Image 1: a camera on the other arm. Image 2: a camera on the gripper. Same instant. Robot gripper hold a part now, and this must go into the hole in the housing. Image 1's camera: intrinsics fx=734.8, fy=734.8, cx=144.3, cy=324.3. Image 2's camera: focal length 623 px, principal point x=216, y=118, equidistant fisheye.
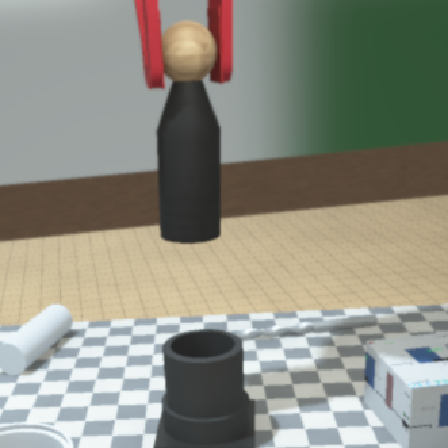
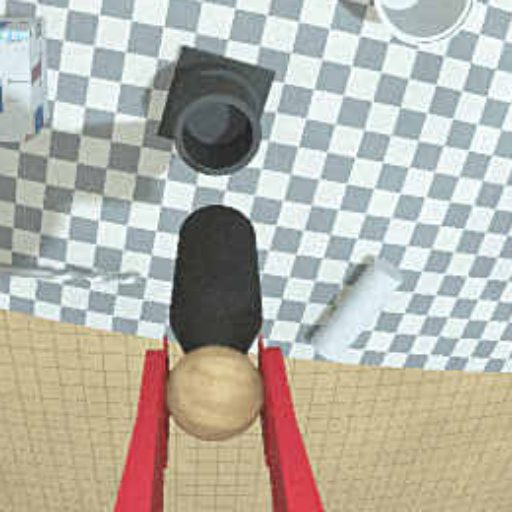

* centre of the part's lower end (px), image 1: x=190, y=235
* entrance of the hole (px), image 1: x=202, y=344
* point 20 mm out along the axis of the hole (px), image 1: x=200, y=295
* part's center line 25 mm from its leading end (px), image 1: x=189, y=170
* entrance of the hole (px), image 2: x=217, y=136
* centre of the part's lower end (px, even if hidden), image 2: x=217, y=237
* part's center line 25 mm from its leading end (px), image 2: x=216, y=284
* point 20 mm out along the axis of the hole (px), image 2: x=219, y=159
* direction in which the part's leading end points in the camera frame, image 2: [0.01, -0.34, 0.94]
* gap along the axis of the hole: 38 mm
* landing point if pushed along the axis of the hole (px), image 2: x=214, y=183
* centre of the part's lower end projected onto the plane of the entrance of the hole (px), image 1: x=195, y=326
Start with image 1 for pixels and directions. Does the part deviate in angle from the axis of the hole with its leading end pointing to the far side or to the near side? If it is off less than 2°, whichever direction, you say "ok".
ok
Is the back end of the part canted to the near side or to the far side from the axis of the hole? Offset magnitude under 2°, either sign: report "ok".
ok
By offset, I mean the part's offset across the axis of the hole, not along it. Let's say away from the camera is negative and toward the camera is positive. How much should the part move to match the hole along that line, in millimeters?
+18 mm
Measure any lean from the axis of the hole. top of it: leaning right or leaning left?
right
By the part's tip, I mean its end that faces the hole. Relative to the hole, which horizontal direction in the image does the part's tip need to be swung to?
Right
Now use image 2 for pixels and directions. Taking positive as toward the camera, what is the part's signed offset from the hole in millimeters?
-18 mm
